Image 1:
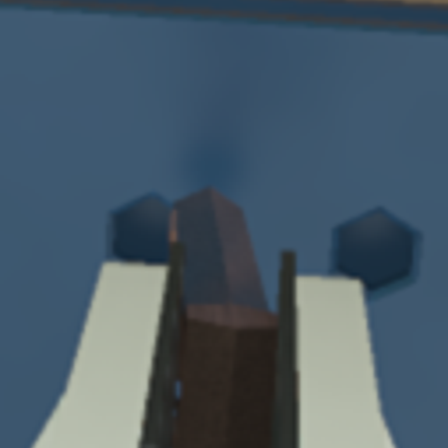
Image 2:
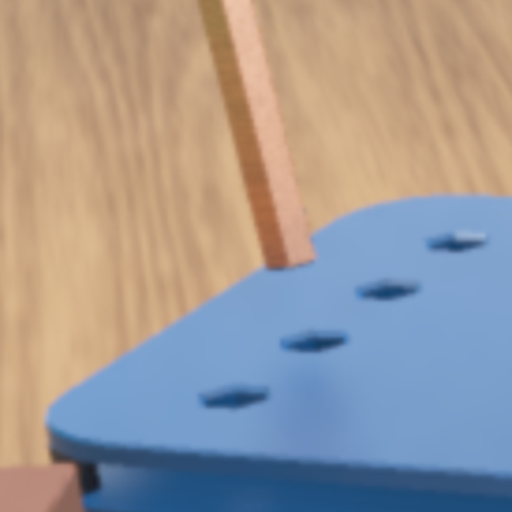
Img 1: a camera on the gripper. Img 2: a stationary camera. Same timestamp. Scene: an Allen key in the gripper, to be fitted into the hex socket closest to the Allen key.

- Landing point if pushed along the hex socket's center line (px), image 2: (300,325)

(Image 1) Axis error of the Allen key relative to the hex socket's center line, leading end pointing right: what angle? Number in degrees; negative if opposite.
-2

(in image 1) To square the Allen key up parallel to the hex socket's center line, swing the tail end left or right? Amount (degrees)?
Left, 2°
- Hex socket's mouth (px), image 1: (150,239)
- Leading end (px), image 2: (291,264)
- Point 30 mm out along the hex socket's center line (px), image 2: (277,82)
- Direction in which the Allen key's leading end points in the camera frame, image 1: [0.02, -0.17, 0.98]
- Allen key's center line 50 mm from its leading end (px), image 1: (230,378)

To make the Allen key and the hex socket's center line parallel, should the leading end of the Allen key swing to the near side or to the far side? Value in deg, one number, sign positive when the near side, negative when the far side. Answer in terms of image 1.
9

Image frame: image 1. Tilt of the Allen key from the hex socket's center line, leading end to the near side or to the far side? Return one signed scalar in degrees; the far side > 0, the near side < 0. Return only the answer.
9
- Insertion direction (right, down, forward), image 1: [0.08, -0.31, 0.95]

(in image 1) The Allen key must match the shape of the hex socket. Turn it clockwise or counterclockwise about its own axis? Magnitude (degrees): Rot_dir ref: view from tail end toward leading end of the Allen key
Counterclockwise, 2°
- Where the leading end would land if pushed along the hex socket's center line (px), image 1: (208,196)
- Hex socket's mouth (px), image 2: (314,340)

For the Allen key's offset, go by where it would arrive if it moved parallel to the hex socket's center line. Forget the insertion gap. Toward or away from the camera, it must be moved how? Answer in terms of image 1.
Away from the camera

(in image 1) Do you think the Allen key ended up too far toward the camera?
Yes
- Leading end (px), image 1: (205,224)
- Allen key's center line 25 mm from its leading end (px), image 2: (236,47)
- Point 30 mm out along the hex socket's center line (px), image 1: (126,374)
